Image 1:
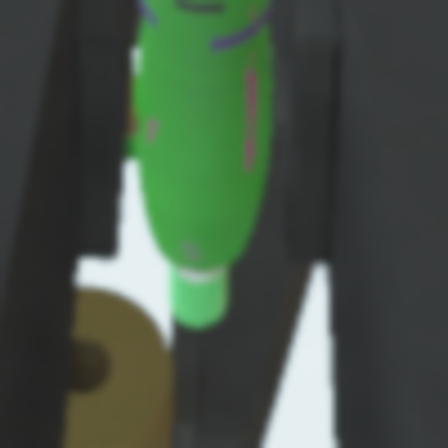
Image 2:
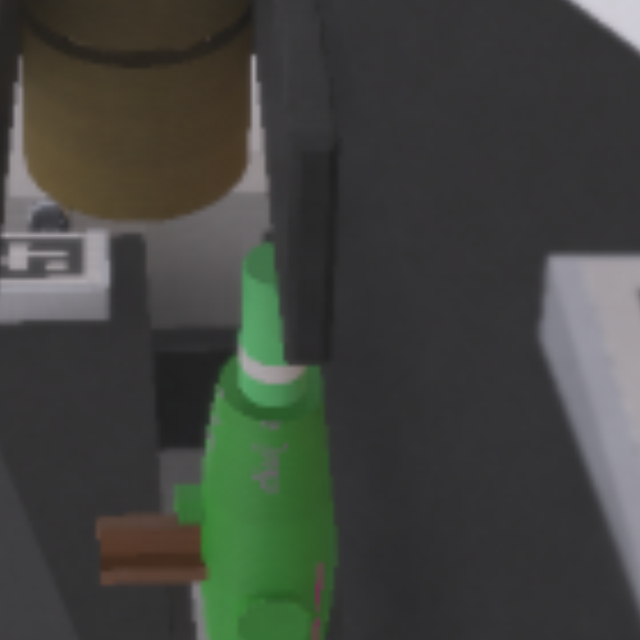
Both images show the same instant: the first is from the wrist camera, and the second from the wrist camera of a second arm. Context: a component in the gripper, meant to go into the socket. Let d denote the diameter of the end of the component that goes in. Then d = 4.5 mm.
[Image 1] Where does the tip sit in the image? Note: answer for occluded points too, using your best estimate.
(197, 301)
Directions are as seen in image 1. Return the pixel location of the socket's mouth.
(82, 365)
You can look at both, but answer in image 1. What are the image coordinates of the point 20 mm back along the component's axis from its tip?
(201, 157)
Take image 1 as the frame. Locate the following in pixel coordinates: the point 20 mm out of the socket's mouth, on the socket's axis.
(74, 228)
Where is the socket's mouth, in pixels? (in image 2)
(136, 149)
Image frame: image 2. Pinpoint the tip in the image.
(276, 263)
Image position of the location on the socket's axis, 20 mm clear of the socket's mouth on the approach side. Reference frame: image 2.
(136, 387)
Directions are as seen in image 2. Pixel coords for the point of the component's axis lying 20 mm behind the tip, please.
(269, 485)
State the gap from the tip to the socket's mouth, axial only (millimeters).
8.8
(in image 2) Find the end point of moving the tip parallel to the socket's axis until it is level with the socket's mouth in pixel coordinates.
(280, 155)
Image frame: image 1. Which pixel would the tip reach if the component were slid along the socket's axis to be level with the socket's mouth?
(196, 358)
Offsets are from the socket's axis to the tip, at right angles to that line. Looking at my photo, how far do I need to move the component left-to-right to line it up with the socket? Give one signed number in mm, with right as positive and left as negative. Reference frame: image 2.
-9.3 mm
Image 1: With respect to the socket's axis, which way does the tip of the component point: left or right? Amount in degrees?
0°
